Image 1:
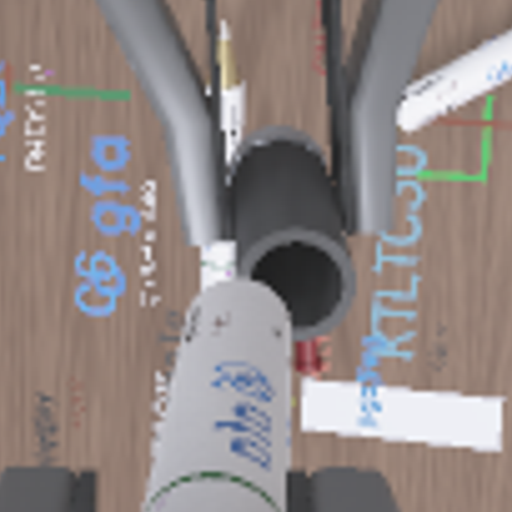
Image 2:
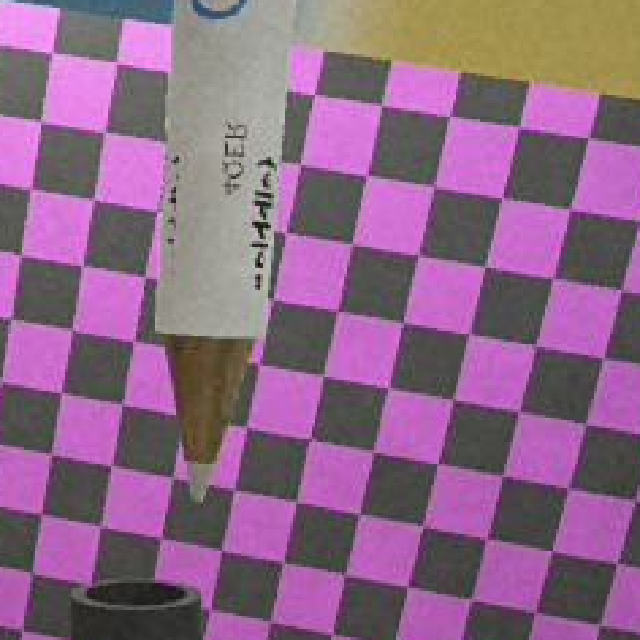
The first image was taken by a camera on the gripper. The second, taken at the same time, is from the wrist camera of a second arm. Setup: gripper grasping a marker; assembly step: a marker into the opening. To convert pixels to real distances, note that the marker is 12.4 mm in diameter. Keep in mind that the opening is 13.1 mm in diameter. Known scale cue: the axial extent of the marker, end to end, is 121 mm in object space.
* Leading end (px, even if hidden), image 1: x=242, y=283
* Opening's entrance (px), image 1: x=295, y=285
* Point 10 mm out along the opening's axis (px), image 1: x=300, y=315
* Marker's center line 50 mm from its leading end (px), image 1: x=227, y=423
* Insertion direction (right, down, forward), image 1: [0.03, -0.28, 0.96]
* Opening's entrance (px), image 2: x=136, y=593
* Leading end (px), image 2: x=197, y=500
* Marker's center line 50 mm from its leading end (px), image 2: x=231, y=30
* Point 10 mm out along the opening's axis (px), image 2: x=136, y=515
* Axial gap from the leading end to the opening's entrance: 12.8 mm
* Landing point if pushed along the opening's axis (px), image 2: x=196, y=605
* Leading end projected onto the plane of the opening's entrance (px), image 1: x=240, y=247

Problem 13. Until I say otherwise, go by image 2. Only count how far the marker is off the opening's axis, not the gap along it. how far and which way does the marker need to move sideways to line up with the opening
7.5 mm left

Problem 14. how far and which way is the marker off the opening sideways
7.5 mm right

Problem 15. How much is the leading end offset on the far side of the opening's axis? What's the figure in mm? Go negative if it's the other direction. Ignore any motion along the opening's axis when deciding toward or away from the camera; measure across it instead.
-6.0

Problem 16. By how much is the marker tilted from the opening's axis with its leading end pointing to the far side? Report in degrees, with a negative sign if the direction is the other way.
7

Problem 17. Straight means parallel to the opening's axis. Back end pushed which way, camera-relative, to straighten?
Away from the camera.

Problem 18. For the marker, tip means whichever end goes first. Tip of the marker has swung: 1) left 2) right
1

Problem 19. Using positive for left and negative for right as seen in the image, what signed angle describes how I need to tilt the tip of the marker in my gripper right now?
-3°

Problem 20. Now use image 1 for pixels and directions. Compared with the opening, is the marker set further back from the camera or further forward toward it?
Further forward

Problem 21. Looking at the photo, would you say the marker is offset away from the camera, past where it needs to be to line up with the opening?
No
